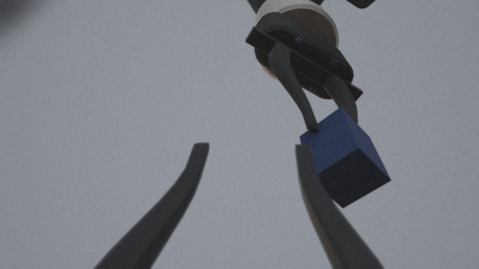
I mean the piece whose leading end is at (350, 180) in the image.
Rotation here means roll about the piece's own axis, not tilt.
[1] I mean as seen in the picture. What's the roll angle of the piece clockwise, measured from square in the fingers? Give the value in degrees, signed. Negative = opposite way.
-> 15
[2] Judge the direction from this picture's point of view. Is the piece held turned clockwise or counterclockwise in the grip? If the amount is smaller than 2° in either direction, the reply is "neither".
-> clockwise
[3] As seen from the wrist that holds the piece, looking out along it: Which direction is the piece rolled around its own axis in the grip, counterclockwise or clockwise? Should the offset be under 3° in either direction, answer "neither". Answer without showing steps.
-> counterclockwise
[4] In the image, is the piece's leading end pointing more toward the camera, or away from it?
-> toward
